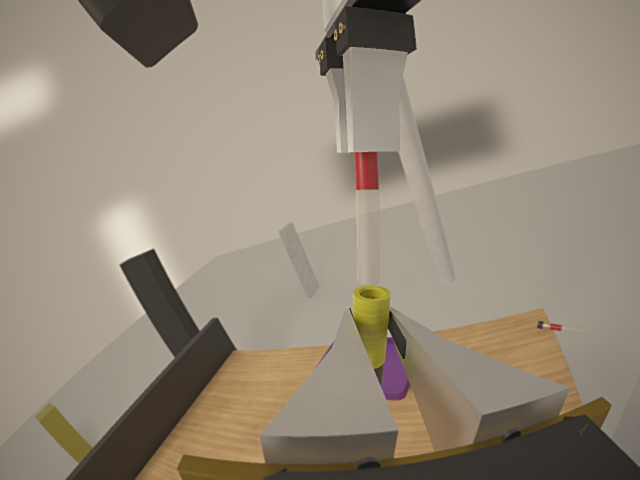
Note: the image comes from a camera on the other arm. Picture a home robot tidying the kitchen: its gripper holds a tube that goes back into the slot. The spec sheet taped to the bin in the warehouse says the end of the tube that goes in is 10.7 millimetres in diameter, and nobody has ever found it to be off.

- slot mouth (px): [372, 292]
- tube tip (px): [368, 282]
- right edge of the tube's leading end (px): [378, 282]
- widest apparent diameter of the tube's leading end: 20 px
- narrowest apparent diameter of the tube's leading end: 5 px
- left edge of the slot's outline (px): [360, 292]
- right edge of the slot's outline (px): [383, 293]
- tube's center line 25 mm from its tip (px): [368, 230]
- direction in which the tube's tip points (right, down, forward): [0.03, 0.99, 0.12]
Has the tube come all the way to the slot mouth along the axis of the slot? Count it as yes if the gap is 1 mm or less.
no
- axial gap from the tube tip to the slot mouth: 5.3 mm
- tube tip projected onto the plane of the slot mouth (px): [368, 292]
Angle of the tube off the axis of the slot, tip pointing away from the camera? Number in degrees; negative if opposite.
-9
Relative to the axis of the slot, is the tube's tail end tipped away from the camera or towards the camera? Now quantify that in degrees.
9 deg away
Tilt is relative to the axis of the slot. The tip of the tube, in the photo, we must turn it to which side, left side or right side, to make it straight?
left
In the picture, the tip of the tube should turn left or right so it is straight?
left
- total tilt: 9 deg
